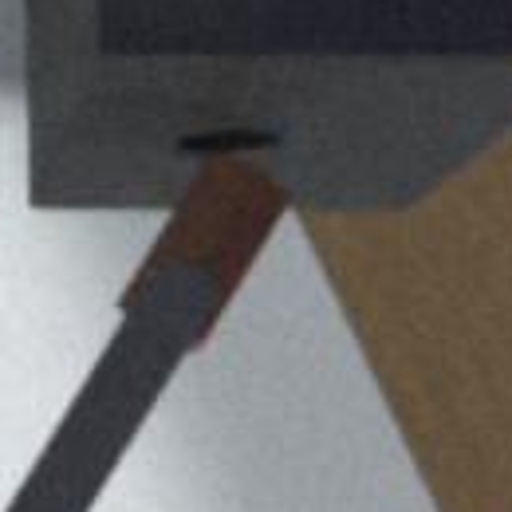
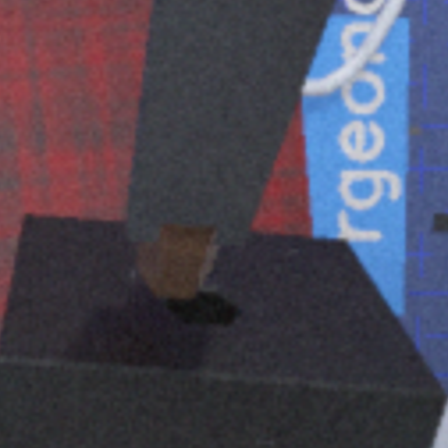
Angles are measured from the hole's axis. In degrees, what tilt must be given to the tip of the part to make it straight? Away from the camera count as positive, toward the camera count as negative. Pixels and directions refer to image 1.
-10°

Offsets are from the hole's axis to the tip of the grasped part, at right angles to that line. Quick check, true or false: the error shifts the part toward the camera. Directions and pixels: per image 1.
True

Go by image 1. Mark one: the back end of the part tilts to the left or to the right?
left

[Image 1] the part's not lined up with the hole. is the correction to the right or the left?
to the left

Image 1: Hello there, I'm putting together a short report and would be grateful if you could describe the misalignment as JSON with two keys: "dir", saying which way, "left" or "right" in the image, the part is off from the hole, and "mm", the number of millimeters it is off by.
{"dir": "right", "mm": 1.1}
